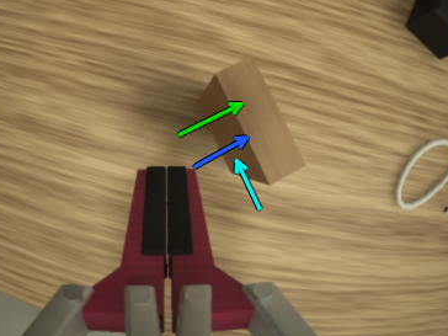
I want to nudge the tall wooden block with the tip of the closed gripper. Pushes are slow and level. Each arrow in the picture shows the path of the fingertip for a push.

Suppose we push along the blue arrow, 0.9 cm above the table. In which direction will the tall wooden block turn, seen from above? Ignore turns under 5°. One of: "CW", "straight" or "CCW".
CCW
